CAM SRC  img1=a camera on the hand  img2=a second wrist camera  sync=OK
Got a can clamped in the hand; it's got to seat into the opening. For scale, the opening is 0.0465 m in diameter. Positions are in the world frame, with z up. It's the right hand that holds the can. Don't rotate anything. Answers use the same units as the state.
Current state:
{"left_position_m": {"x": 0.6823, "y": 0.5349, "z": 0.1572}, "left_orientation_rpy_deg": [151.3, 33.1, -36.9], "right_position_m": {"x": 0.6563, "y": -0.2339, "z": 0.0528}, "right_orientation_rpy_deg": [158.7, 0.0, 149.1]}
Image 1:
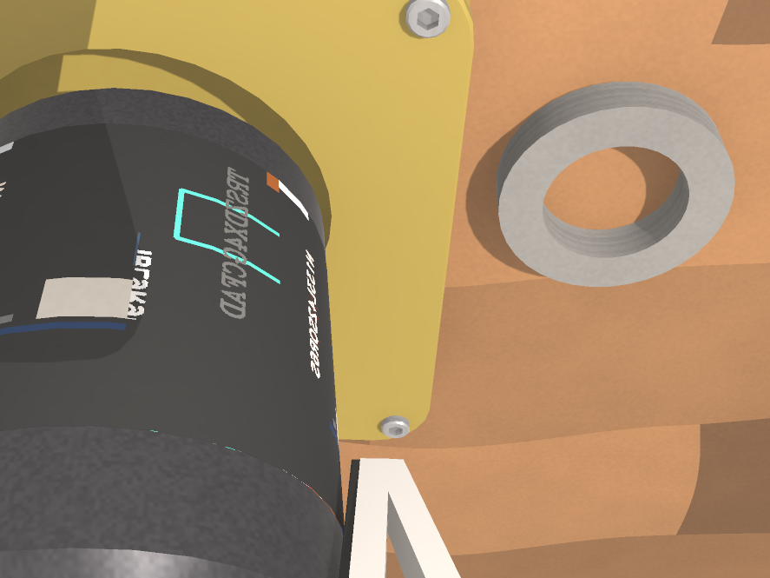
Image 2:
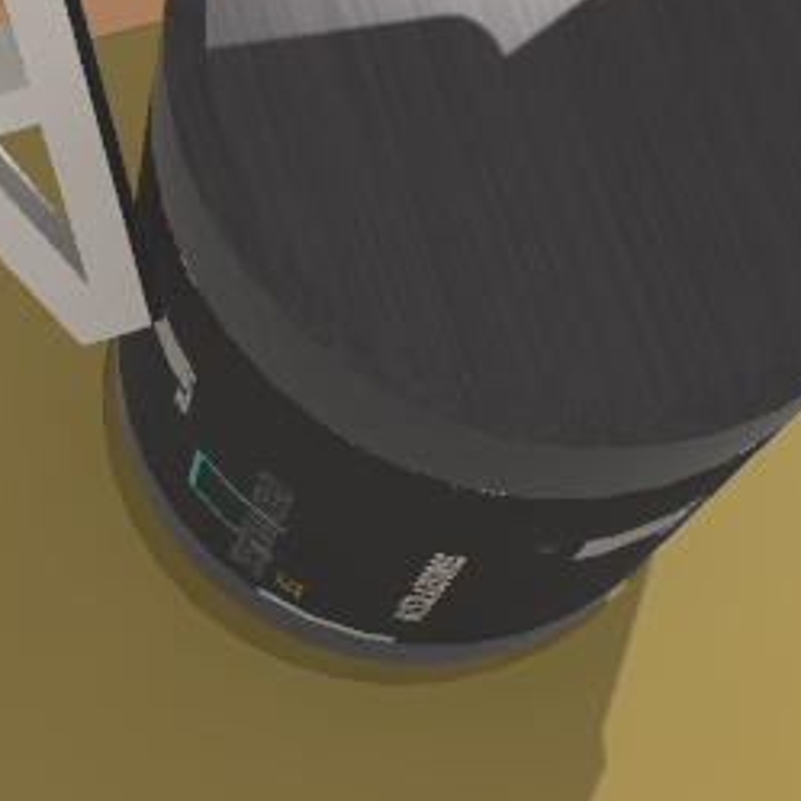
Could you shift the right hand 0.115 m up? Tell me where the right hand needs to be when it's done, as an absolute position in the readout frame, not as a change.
{"x": 0.6563, "y": -0.2339, "z": 0.1678}
